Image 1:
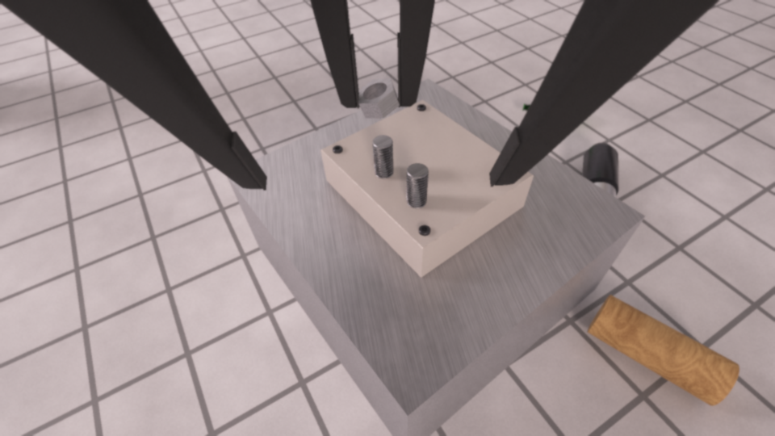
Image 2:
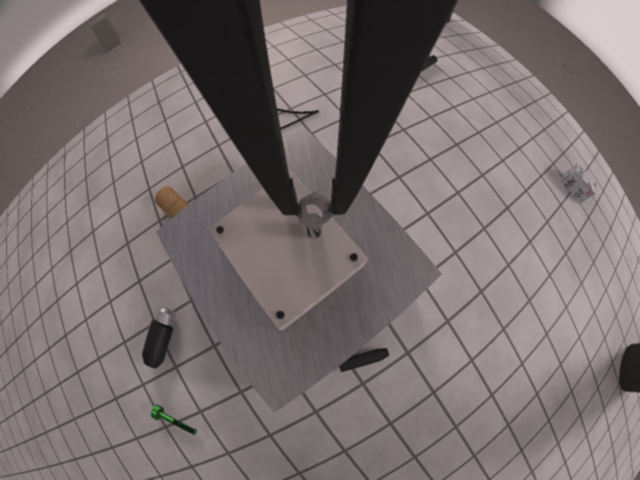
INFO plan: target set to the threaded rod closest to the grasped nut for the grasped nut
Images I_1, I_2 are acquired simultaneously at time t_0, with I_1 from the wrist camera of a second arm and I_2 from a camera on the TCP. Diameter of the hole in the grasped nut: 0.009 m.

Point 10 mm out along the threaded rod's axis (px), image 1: (381, 119)
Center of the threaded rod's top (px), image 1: (382, 141)
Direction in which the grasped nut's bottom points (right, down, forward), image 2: [-0.30, 0.31, 0.90]
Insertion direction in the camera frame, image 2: [0.01, 0.30, 0.95]
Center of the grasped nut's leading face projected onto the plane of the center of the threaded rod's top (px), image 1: (383, 136)
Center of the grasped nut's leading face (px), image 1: (381, 106)
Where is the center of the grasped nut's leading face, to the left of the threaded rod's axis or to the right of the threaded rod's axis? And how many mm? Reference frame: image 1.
Right, 0.2 mm
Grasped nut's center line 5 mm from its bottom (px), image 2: (315, 209)
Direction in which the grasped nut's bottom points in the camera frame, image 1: [0.34, 0.58, 0.74]
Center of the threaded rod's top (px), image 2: (313, 220)
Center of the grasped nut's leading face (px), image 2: (312, 214)
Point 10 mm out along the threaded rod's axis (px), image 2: (312, 211)
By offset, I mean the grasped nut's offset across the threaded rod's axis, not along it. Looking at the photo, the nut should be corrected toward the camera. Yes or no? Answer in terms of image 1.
Yes
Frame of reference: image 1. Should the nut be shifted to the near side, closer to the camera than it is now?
Yes
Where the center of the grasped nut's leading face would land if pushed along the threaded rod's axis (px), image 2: (313, 225)
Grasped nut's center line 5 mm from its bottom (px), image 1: (376, 95)
